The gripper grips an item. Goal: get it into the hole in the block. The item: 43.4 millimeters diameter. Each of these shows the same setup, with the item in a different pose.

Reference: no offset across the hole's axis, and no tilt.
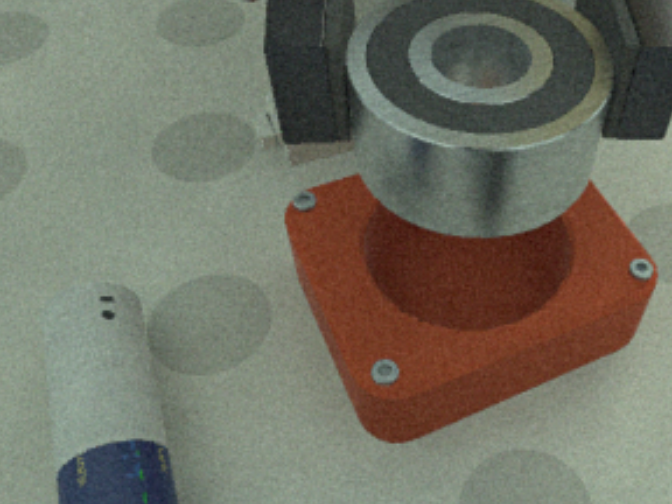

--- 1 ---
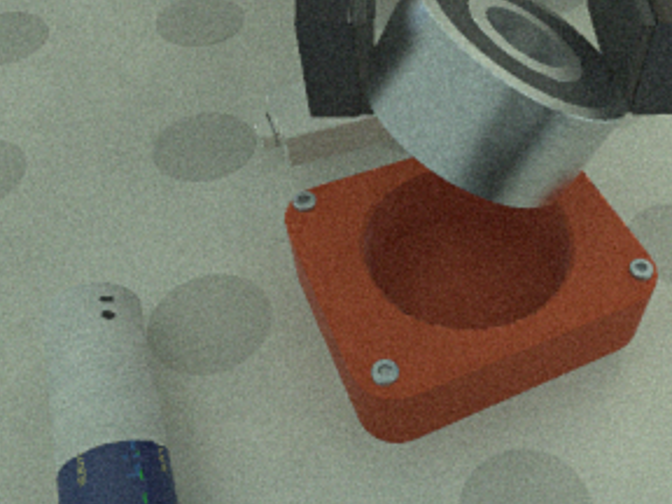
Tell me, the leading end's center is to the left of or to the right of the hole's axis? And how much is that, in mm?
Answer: left, 1 mm

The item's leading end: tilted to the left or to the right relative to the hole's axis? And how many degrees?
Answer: left, 26.4°

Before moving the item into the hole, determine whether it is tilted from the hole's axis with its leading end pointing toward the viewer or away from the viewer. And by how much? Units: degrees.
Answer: toward, 12.4°

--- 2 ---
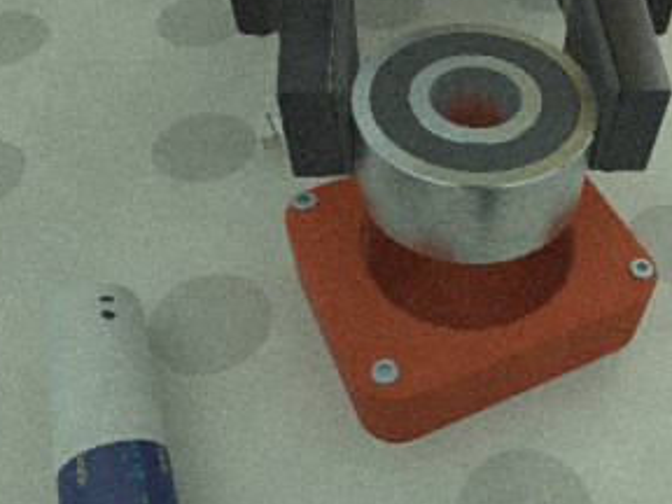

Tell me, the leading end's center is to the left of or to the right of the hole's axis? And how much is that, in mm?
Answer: 0 mm

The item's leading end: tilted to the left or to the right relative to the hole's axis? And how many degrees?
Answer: 0.0°

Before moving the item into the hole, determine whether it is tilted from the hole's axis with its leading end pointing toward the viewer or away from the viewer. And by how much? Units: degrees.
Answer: 0.0°

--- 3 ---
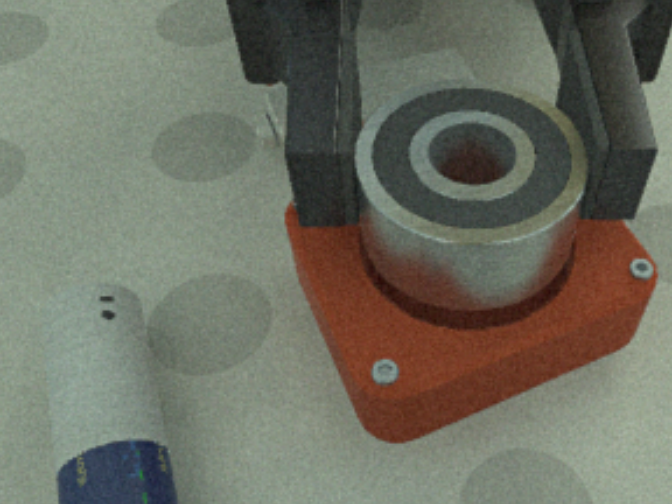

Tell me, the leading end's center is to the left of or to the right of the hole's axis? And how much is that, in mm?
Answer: 0 mm

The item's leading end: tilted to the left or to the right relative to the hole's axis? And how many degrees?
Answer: right, 0.2°

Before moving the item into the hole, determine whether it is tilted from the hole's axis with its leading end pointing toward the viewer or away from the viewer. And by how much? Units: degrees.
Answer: toward, 0.3°

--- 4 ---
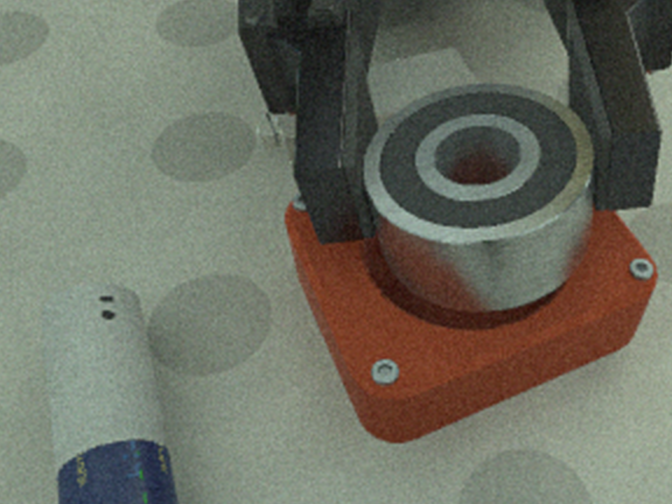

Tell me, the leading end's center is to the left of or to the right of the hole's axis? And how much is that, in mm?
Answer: right, 3 mm

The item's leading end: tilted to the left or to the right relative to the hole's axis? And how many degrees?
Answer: right, 8.2°

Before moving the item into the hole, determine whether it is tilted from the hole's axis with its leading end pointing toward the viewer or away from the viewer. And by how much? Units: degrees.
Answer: toward, 1.5°

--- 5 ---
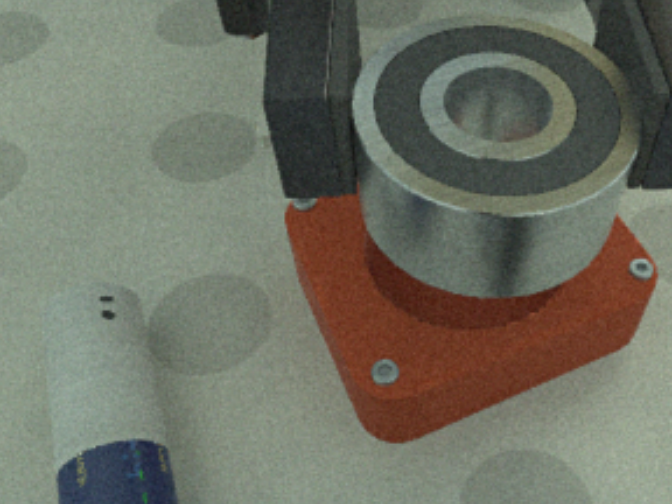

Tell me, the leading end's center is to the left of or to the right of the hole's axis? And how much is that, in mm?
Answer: right, 3 mm

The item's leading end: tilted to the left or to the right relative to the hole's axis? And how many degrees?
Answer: left, 0.9°

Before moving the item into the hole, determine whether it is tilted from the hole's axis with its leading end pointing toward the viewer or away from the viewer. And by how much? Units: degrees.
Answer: away, 1.2°

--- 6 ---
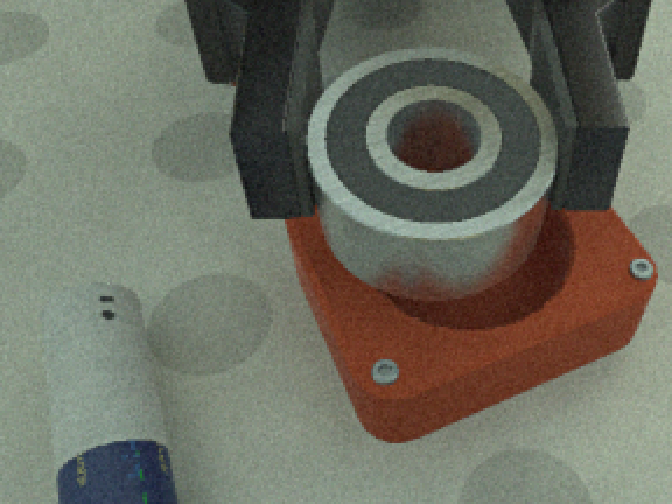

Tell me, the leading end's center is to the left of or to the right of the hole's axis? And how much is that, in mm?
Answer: left, 8 mm

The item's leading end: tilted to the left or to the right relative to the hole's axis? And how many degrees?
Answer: left, 0.8°

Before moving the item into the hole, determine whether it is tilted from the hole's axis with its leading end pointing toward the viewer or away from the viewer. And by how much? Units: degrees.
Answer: away, 5.8°

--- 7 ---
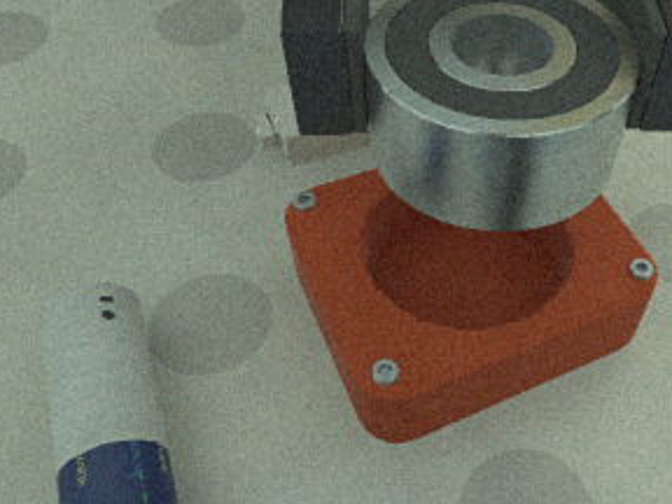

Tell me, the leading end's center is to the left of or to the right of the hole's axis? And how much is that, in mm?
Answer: right, 3 mm

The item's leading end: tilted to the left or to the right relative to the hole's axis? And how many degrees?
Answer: right, 0.2°

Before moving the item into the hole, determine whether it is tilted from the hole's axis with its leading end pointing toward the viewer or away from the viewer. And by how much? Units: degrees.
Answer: toward, 1.9°
